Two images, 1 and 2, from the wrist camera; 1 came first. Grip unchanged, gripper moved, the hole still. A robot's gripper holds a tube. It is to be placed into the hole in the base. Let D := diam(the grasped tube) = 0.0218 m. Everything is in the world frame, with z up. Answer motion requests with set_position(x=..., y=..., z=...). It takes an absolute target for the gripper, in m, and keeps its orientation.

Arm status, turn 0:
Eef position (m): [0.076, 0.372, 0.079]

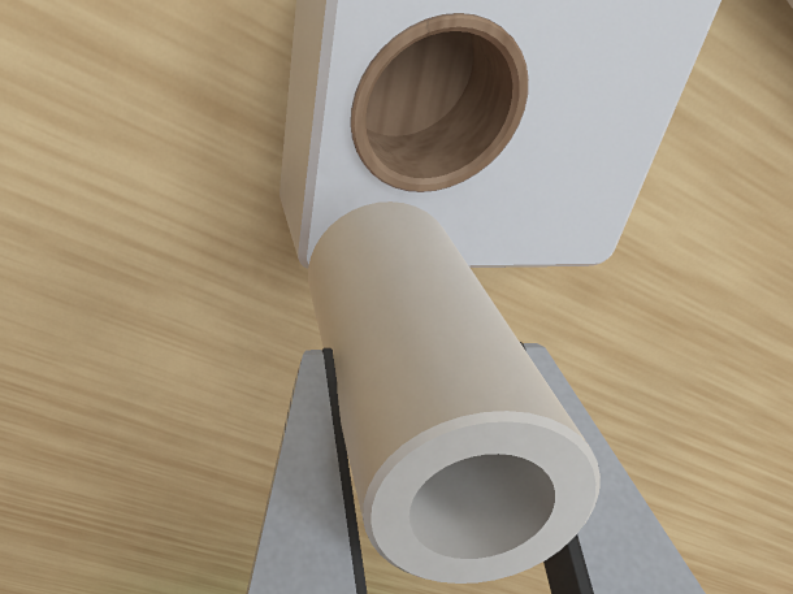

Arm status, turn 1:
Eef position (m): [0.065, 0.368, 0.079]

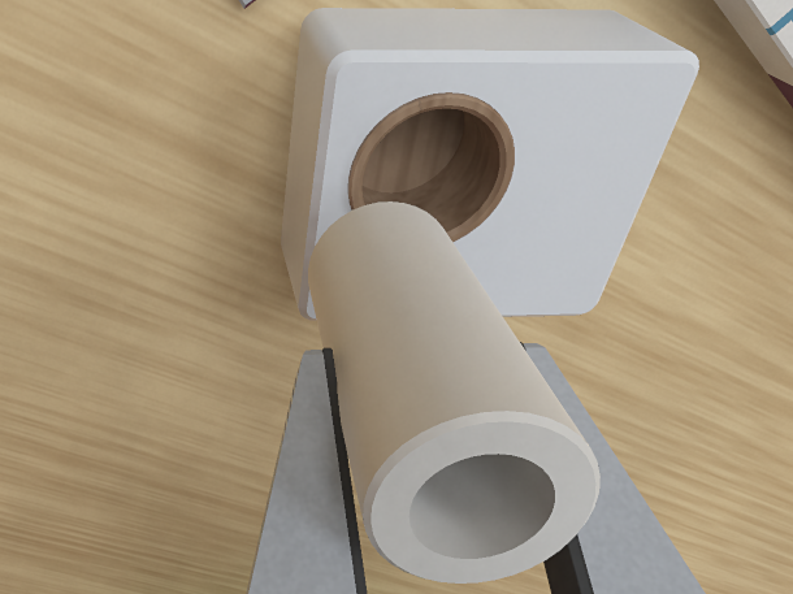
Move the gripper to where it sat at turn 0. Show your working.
Now at [0.065, 0.368, 0.079]
Move by [0.011, 0.004, 0.000]
x: 0.065 + 0.011 = 0.076
y: 0.368 + 0.004 = 0.372
z: 0.079 + 0.000 = 0.079
Answer: set_position(x=0.076, y=0.372, z=0.079)
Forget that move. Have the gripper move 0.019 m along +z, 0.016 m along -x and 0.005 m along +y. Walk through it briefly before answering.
Now at [0.065, 0.368, 0.079]
Move by [-0.016, 0.005, 0.019]
x: 0.065 - 0.016 = 0.049
y: 0.368 + 0.005 = 0.373
z: 0.079 + 0.019 = 0.098
Answer: set_position(x=0.049, y=0.373, z=0.098)
